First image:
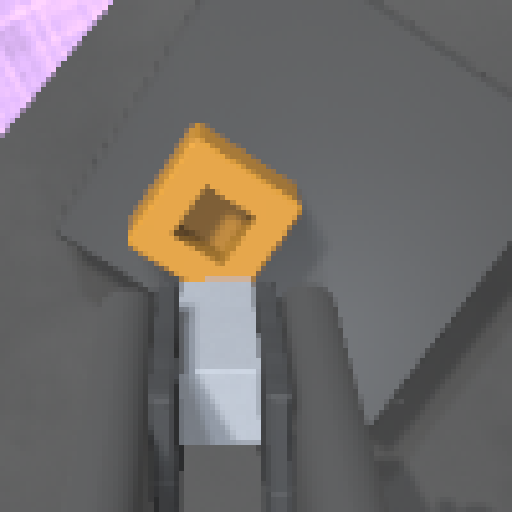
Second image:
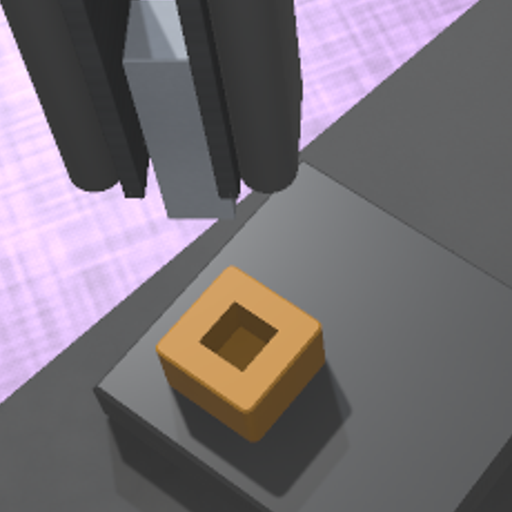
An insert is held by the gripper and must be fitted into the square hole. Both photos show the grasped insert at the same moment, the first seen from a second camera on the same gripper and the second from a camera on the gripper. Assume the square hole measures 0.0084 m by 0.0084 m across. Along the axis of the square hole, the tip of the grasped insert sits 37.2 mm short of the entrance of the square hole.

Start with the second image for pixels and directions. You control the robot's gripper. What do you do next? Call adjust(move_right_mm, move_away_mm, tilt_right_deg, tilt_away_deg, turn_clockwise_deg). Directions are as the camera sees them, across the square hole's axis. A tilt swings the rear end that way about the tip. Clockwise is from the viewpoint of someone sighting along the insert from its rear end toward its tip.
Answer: adjust(-0.1, -0.1, 0, 0, 35)
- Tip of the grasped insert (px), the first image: [217, 312]
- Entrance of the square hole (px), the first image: [214, 226]
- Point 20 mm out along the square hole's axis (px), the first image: [215, 269]
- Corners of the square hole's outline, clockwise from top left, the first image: [205, 185], [256, 217], [222, 266], [172, 234]
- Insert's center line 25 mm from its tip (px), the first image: [219, 393]
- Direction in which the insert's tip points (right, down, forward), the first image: [0.03, -0.35, 0.94]
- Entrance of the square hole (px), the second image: [238, 336]
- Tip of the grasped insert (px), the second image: [204, 191]
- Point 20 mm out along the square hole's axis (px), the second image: [221, 265]
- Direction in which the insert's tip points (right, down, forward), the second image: [0.04, 0.44, 0.90]
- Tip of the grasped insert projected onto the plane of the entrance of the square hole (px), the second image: [239, 335]
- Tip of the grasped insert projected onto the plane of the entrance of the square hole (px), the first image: [214, 225]
